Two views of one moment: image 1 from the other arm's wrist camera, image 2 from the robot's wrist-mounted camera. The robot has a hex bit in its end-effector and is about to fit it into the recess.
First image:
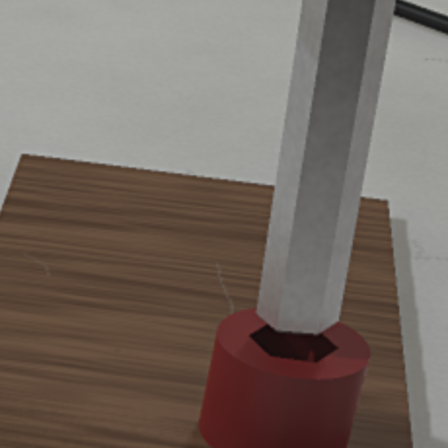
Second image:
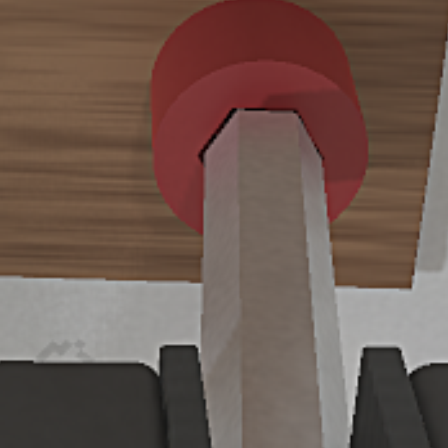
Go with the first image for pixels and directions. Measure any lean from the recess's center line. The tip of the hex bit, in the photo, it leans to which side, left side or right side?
right
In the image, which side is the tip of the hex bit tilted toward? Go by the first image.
Right
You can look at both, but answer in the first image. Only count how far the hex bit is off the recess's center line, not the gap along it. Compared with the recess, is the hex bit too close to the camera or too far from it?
Too far
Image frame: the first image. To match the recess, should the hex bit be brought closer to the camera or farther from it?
Closer
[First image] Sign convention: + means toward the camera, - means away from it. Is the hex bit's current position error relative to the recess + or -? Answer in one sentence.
The error is -.
